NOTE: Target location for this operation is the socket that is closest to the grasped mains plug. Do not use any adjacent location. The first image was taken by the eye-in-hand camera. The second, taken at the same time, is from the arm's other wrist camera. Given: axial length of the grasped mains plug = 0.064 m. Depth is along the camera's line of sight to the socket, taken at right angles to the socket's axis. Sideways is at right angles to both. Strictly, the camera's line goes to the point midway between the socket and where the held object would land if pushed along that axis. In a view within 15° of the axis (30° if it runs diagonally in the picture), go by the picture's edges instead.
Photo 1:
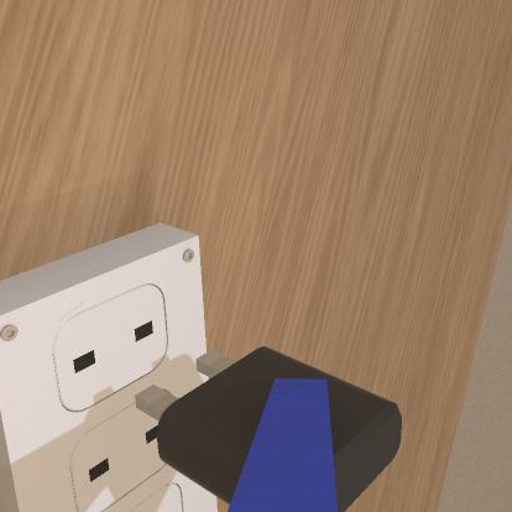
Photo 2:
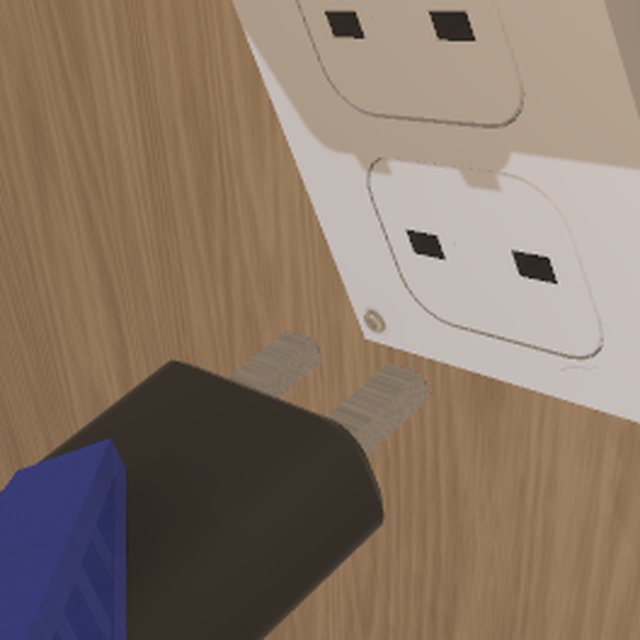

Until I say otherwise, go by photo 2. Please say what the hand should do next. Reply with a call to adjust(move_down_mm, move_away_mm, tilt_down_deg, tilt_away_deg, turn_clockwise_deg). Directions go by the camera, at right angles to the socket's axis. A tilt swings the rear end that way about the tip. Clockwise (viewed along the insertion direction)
adjust(-0.1, -0.1, 0, 0, 0)

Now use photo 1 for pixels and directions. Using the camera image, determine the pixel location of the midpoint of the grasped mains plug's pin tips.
(174, 376)

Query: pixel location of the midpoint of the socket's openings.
(115, 345)

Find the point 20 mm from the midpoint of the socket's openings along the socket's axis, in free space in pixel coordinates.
(156, 367)

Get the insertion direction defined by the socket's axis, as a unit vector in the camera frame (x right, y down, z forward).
[-0.80, -0.18, 0.57]

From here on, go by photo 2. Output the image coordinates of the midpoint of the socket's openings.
(477, 255)

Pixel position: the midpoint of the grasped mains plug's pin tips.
(356, 359)

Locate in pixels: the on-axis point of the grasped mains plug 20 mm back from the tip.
(259, 443)

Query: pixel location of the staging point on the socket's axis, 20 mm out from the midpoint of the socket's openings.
(392, 328)

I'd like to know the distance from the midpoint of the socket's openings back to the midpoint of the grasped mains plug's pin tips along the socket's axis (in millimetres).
28

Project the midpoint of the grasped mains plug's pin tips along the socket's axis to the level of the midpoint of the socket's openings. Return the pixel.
(477, 255)

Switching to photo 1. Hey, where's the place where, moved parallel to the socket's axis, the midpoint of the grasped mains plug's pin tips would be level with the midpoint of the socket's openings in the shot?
(115, 345)
